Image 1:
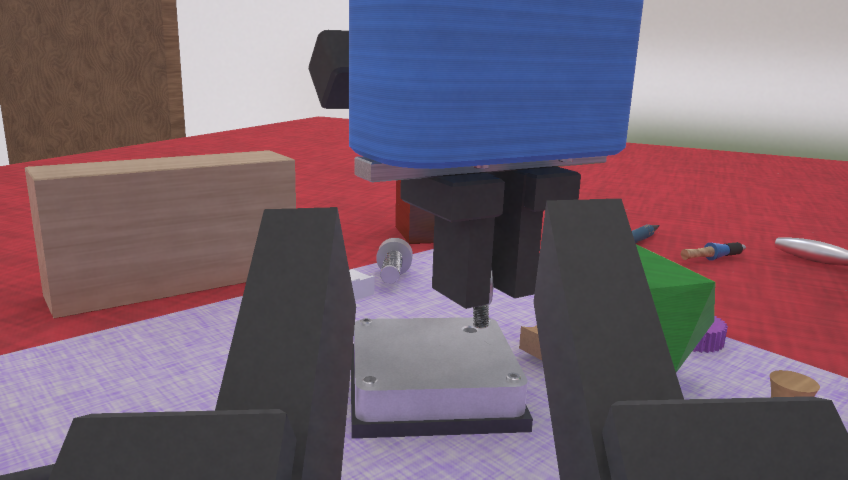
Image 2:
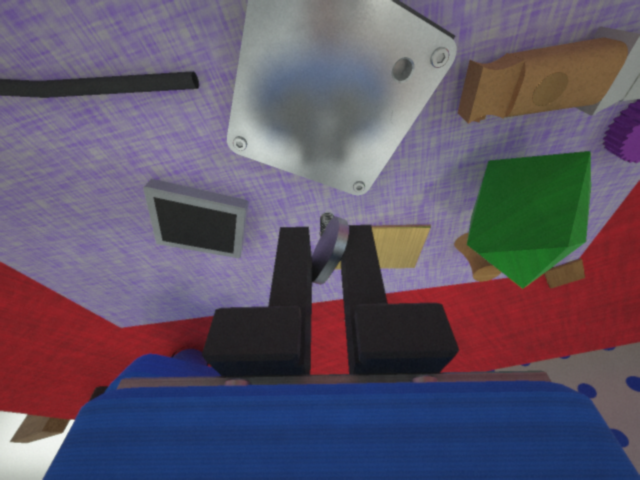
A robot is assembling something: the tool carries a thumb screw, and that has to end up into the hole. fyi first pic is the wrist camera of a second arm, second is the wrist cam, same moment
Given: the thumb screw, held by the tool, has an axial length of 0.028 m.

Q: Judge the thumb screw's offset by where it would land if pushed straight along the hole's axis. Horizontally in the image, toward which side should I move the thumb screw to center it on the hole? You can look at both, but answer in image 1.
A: The left.
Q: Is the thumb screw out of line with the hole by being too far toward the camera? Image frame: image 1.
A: Yes
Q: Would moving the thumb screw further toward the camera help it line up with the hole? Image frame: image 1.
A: No
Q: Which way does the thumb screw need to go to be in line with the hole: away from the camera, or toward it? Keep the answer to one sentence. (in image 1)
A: It needs to go away from the camera.
